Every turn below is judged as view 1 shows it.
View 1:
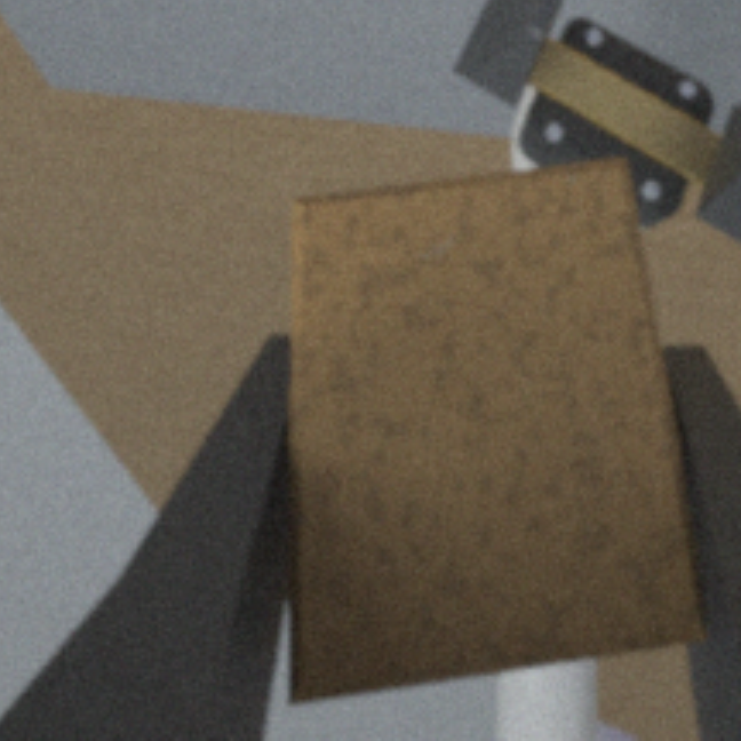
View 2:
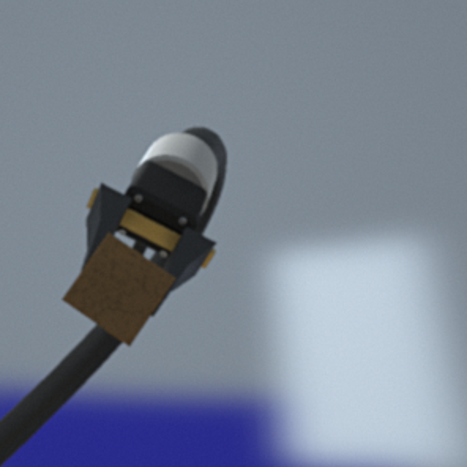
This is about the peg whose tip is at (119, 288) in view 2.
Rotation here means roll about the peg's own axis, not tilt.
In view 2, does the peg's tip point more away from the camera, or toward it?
Toward
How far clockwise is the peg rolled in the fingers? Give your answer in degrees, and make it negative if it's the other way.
-7
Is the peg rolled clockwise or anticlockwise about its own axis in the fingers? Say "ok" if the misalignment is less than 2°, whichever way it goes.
Anticlockwise
